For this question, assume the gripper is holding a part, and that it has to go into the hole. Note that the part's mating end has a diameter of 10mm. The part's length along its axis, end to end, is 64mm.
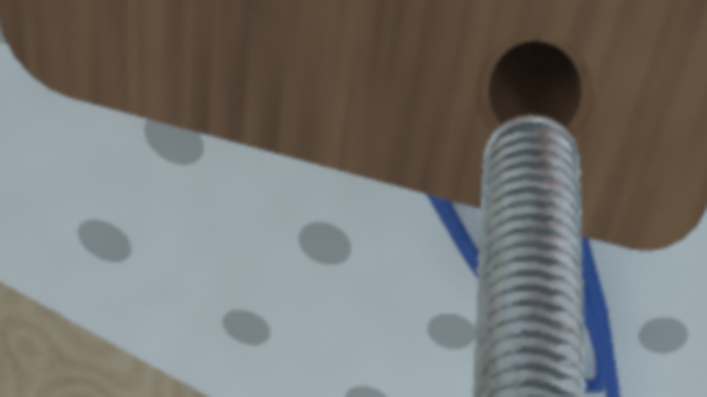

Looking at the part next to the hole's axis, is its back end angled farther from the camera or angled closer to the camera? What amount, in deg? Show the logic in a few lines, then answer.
Tip at (531, 156)
30 mm back along its center line: (528, 371)
If it were straight, that would be at (525, 313)
The difference has a component of 62.5 px farther from the camera
At about 10.2 px/mm, that's 62.5 / 10.2 = 6.1 mm
Its back end leans asin(6.1 / 30) = 12° that way, so its tip points closer to the camera
Answer: farther, 12°
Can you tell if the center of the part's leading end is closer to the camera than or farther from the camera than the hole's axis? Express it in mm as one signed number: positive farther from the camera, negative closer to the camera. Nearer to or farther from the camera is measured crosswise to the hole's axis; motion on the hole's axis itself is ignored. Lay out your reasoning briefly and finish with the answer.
Tip at (531, 156), hole at (535, 96)
Gap along the axis ≈ 16.2 mm
Pushed straight in, it lands at (533, 94)
Its miss has a component of 1.5 px closer to the camera
Scale that way ≈ 9.29 px/mm
Offset = 1.5 / 9.29 = 0.2 mm
Answer: -0.2
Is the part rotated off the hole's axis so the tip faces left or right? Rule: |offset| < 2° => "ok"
ok
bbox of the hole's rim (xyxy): [488, 45, 581, 143]
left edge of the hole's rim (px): (488, 94)
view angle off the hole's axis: 20°
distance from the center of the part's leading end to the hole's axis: 0.2 mm
